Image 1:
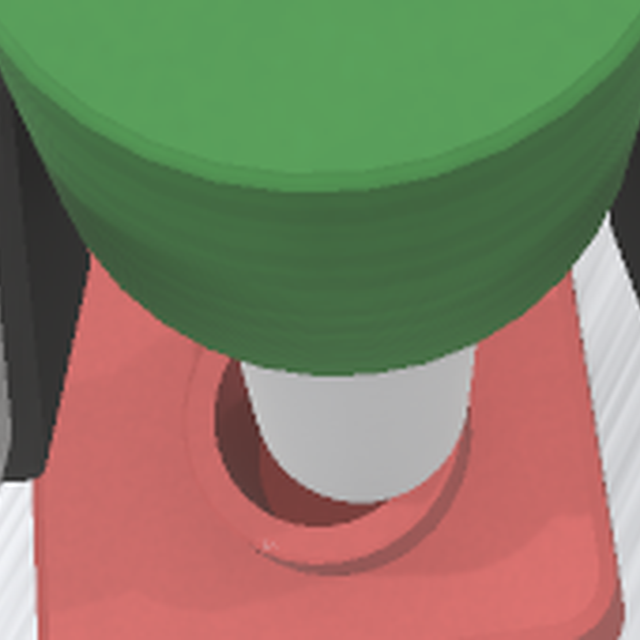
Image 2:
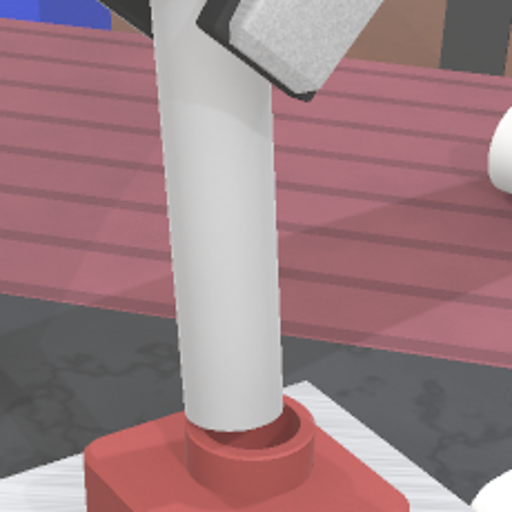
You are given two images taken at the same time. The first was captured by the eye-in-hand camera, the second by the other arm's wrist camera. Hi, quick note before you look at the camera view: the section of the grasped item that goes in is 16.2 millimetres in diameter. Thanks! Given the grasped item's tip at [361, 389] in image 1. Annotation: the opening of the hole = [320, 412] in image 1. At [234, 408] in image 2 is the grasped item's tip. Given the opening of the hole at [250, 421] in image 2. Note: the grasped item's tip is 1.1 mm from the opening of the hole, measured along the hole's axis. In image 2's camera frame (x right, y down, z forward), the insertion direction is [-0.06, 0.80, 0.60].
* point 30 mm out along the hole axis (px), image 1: [251, 328]
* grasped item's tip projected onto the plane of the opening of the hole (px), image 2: [234, 413]
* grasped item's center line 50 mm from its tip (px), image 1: [347, 195]
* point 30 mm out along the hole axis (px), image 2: [255, 252]
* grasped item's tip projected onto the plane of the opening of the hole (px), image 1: [362, 392]

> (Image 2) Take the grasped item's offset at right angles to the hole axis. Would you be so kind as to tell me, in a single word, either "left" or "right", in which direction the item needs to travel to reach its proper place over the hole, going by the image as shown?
right

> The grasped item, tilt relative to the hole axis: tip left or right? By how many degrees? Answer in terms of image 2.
right, 4 deg

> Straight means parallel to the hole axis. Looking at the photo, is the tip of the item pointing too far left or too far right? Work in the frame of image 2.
It's pointing too far right.

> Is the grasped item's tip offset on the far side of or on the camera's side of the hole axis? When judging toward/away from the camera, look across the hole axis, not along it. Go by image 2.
far side

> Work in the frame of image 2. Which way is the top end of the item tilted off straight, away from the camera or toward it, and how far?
Away from the camera, 5 degrees
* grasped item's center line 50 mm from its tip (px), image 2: [215, 98]
